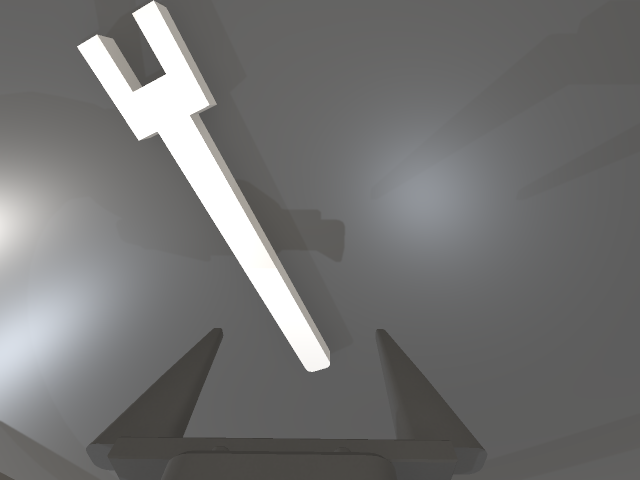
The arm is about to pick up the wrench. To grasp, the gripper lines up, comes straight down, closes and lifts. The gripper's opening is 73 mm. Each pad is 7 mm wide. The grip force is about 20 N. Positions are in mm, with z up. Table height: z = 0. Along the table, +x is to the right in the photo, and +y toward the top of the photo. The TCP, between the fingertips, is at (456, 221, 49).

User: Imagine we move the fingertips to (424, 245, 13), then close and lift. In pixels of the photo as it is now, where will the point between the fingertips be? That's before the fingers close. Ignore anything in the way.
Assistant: (243, 252)

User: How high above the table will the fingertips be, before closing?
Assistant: 13 mm

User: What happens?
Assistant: The fingers miss it, and close on air.
